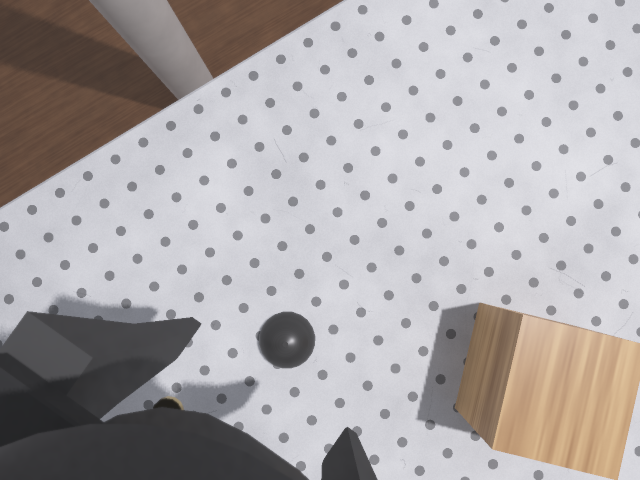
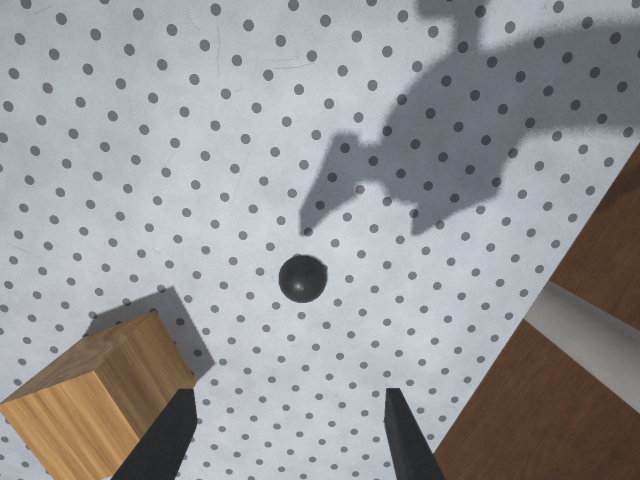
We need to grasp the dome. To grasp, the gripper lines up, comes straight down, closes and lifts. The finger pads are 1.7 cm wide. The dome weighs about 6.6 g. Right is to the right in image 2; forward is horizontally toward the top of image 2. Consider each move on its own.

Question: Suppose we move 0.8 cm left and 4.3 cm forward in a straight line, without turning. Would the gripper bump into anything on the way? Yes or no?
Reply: No

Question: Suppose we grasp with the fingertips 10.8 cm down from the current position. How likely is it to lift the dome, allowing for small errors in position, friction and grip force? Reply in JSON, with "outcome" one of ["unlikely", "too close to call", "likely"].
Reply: {"outcome": "unlikely"}

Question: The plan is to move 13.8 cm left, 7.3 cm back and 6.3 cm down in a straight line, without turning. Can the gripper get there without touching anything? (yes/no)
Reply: no

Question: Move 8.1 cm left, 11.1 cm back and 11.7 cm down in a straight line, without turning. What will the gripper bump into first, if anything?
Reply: The wooden block

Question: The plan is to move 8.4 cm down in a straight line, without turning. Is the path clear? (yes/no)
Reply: yes
